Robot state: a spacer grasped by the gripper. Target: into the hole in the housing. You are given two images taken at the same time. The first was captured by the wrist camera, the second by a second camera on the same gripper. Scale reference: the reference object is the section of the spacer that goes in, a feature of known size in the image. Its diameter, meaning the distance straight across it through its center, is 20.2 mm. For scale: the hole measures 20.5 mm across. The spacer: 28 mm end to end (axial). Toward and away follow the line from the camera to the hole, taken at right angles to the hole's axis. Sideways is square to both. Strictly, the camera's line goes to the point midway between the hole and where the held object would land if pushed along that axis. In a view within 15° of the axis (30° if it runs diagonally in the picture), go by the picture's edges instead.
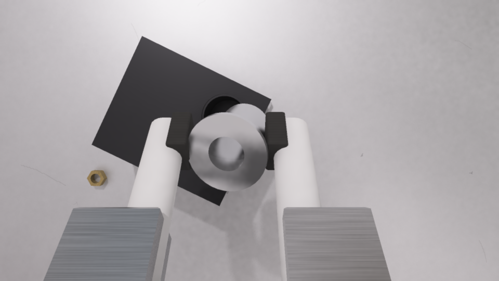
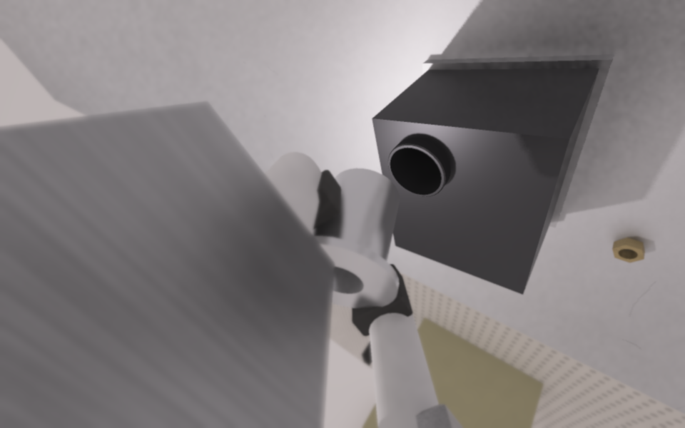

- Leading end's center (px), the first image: (245, 127)
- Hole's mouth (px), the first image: (224, 116)
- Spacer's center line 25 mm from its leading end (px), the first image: (228, 150)
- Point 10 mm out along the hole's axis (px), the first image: (223, 116)
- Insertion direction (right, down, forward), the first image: [0.00, -0.05, 1.00]
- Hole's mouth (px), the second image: (414, 172)
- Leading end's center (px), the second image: (364, 195)
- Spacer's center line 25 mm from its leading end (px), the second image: (341, 269)
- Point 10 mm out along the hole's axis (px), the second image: (400, 188)
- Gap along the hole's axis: 29 mm
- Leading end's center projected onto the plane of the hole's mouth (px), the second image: (412, 144)
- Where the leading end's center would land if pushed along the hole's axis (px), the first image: (245, 127)

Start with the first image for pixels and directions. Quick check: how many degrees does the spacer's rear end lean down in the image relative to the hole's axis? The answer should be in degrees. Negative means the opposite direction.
17

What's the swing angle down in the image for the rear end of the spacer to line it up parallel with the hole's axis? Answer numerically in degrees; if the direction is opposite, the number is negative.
-17

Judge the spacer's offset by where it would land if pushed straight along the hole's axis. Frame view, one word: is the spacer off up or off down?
down

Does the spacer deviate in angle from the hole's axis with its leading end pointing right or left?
Right

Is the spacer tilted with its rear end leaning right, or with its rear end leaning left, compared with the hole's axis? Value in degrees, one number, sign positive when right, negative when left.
-12
